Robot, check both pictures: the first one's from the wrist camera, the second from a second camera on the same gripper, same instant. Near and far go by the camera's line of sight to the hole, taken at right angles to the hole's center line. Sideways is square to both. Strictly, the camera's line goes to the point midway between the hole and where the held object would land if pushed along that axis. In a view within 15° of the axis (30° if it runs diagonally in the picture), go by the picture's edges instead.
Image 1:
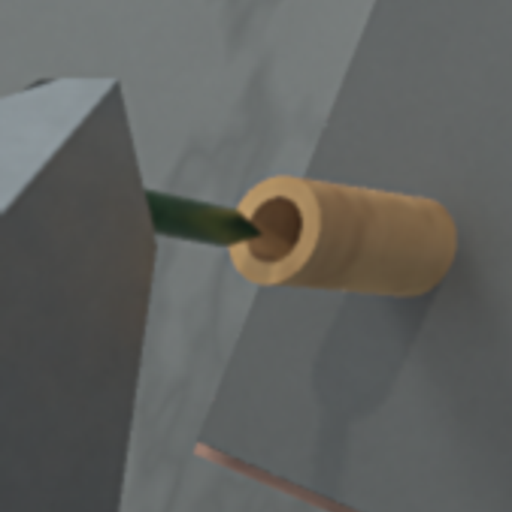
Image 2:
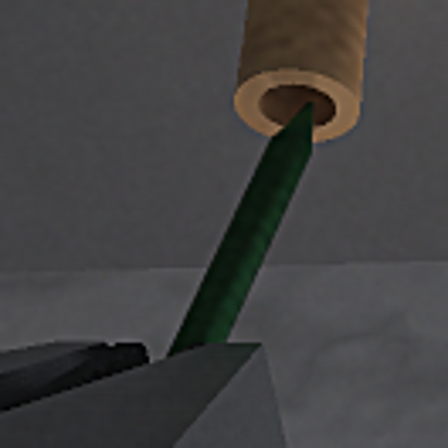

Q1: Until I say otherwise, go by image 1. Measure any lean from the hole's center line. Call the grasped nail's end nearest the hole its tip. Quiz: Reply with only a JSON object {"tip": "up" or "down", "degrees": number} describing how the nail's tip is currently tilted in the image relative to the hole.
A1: {"tip": "down", "degrees": 3}

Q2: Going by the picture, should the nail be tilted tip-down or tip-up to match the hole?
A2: tip-up

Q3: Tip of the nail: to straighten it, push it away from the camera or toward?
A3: Toward

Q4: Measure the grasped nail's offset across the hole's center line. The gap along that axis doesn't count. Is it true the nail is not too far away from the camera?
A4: No

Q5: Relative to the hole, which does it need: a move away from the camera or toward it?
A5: toward

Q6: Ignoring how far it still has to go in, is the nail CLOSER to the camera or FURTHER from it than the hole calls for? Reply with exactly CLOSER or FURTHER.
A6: FURTHER
